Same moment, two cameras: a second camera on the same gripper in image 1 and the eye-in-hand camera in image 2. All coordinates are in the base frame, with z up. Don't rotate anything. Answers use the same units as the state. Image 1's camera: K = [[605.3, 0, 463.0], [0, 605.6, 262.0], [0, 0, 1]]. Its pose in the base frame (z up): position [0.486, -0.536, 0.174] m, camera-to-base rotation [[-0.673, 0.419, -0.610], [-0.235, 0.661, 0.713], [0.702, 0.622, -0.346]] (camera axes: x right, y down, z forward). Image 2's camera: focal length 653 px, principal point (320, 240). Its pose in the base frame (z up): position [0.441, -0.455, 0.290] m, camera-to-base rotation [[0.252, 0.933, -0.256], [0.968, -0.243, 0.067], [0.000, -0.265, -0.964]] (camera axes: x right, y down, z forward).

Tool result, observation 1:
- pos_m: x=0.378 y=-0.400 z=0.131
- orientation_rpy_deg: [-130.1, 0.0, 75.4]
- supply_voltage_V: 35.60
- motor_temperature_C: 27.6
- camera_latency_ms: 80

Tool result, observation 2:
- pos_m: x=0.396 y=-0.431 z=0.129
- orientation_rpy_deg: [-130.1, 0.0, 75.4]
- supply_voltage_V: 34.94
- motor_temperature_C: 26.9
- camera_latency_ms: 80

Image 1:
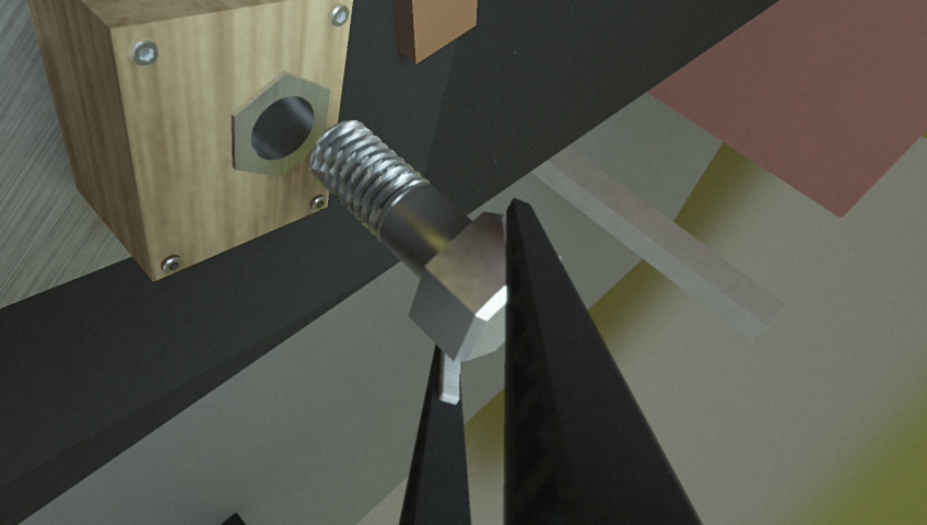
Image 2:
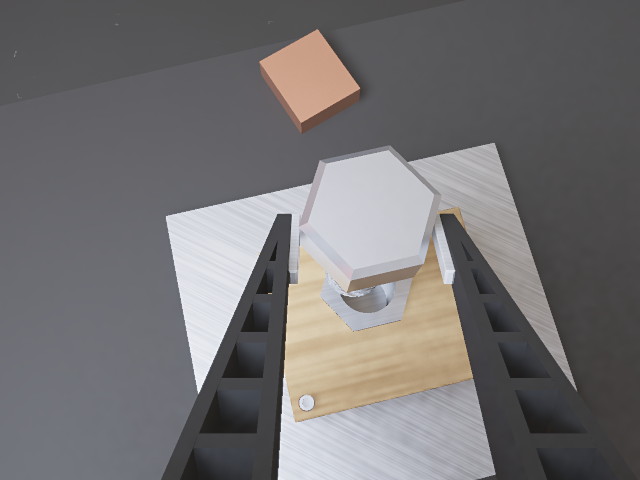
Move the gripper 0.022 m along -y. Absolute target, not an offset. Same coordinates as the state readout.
x=0.396 y=-0.453 z=0.129
